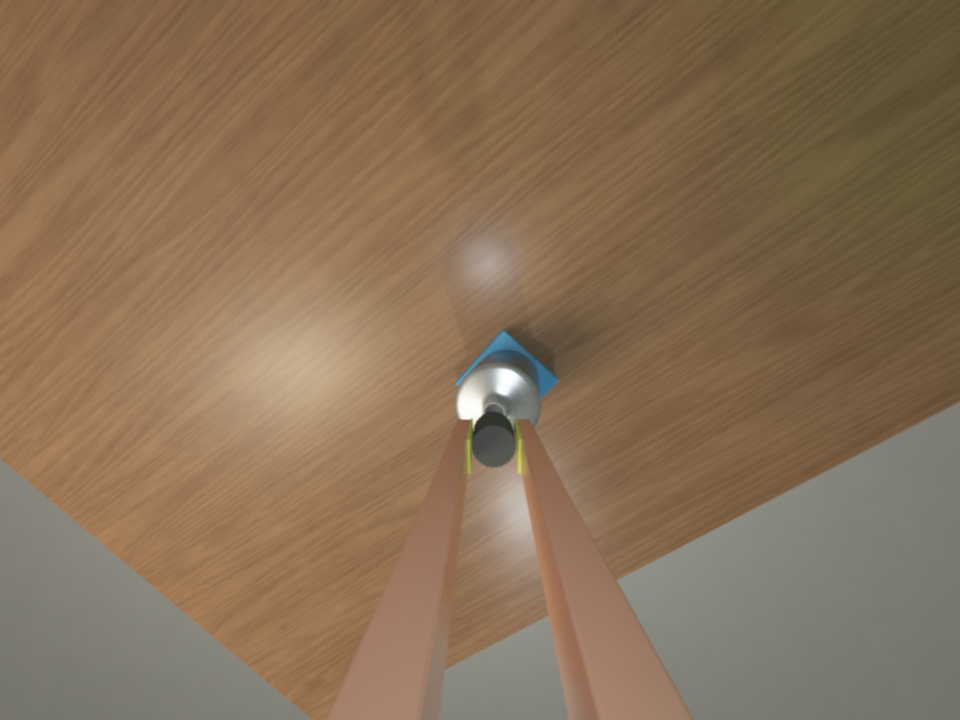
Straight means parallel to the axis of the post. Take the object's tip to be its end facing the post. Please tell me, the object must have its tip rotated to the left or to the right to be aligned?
To the right.
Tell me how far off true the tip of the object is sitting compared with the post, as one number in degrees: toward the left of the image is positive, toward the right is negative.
7°
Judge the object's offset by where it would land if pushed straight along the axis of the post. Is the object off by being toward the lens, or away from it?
Toward the lens, 2.5 mm.
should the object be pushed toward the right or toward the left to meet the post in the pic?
toward the left
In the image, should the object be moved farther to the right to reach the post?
No
